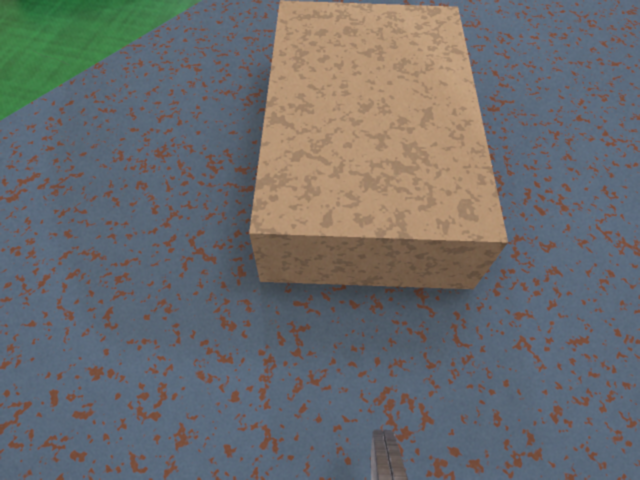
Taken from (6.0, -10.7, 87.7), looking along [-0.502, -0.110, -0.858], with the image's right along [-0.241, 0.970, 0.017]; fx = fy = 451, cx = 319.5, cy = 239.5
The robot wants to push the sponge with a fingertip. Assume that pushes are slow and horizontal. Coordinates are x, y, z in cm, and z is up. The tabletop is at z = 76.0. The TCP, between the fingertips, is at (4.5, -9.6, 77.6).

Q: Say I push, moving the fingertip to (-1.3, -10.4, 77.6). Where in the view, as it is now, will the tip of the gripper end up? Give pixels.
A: (388, 211)

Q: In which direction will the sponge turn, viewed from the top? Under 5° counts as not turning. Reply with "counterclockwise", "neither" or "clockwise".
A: neither

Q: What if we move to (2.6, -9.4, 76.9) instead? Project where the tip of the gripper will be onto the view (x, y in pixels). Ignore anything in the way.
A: (398, 364)

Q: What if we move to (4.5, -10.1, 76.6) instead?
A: (351, 440)
